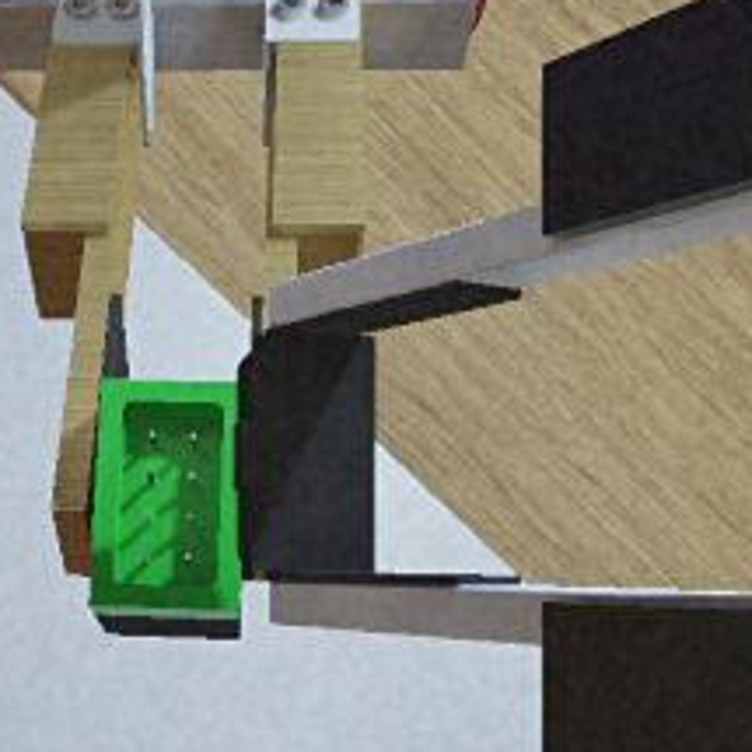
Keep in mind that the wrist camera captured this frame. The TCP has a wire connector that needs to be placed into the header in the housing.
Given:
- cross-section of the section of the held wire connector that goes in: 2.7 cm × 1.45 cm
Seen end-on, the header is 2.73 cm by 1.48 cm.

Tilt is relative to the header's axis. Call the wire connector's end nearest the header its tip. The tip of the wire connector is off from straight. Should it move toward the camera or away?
toward

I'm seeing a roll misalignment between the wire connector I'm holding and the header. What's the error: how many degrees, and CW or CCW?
3° CCW

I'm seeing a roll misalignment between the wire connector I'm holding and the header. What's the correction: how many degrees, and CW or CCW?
3° CW

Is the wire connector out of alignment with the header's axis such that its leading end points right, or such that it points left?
Left

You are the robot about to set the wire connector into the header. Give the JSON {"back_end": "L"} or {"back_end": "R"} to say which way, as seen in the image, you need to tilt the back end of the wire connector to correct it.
{"back_end": "L"}

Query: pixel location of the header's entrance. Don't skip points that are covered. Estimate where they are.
(169, 492)

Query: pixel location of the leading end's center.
(291, 461)

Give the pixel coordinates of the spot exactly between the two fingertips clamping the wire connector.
(293, 456)

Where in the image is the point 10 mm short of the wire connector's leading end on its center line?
(306, 456)

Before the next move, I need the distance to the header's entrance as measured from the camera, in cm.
18.5 cm

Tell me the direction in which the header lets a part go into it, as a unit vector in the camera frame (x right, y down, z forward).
[0.09, 0.23, 0.97]
